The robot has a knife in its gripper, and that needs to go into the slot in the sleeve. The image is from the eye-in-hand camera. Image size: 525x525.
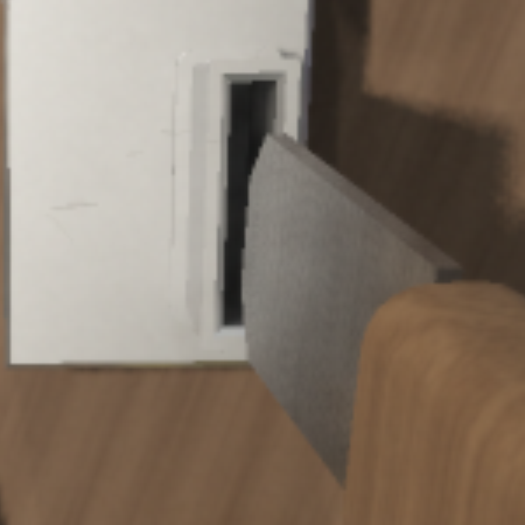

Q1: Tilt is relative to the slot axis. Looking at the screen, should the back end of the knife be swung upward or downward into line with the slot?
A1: upward
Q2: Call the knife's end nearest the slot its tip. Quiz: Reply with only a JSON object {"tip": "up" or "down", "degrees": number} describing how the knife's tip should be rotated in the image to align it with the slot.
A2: {"tip": "down", "degrees": 9}
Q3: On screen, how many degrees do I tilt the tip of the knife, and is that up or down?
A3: 9°, down
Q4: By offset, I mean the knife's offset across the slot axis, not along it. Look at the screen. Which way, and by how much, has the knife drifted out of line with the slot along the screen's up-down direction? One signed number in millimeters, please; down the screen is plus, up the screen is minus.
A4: +2.3 mm
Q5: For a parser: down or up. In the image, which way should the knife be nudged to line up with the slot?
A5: up
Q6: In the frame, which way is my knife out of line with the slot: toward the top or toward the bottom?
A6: bottom
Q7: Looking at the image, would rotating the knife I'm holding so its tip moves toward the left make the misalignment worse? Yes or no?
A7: Yes
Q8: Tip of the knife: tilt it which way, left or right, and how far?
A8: 9° to the right
